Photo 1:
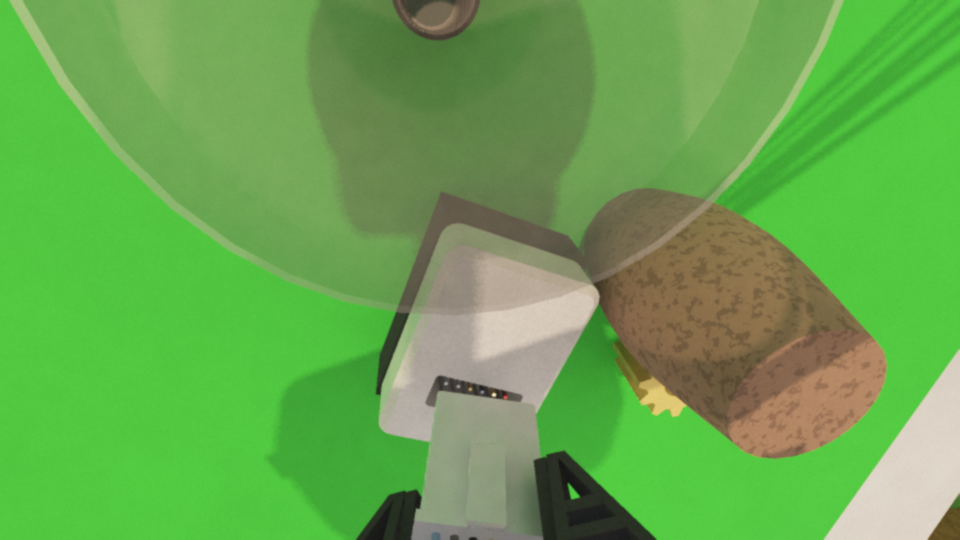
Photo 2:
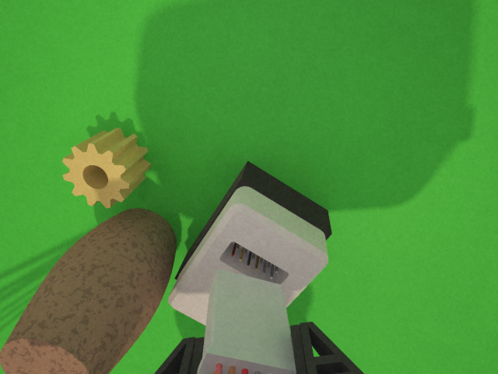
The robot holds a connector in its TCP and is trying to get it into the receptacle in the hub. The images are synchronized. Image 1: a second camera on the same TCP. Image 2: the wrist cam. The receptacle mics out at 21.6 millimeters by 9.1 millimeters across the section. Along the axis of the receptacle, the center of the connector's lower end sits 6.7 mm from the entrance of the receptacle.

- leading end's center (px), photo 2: [246, 286]
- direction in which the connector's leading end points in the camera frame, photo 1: [0.02, -0.48, 0.88]
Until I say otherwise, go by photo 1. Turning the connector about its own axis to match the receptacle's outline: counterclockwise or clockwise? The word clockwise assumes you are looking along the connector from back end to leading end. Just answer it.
clockwise
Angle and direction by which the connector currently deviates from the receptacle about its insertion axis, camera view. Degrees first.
13° counterclockwise
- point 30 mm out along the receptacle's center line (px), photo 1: [494, 517]
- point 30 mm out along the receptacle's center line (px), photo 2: [240, 346]
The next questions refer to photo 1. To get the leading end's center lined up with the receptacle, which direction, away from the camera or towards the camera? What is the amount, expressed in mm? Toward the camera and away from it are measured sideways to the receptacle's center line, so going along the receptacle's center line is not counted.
2.6 mm away
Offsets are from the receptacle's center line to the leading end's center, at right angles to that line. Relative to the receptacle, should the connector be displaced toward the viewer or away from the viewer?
Away from the viewer
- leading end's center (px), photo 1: [483, 410]
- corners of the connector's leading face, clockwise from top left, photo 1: [438, 389], [535, 403], [527, 431], [433, 418]
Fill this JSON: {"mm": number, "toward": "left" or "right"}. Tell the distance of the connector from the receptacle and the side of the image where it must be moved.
{"mm": 1.6, "toward": "left"}
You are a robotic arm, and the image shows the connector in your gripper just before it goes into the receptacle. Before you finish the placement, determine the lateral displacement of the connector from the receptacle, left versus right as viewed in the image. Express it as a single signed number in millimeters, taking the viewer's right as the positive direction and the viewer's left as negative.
+1.6 mm
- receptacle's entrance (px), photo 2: [254, 266]
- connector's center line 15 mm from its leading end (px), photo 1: [482, 469]
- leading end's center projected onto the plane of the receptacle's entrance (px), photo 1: [480, 390]
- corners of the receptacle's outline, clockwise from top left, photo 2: [232, 240], [290, 274], [274, 291], [218, 259]
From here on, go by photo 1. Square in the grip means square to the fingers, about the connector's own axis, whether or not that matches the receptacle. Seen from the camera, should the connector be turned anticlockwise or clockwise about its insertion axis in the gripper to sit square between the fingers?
Anticlockwise
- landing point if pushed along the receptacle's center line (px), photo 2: [248, 272]
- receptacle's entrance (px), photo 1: [474, 399]
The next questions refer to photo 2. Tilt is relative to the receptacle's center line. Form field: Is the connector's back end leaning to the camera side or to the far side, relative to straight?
The back end leans 2° to the camera side.
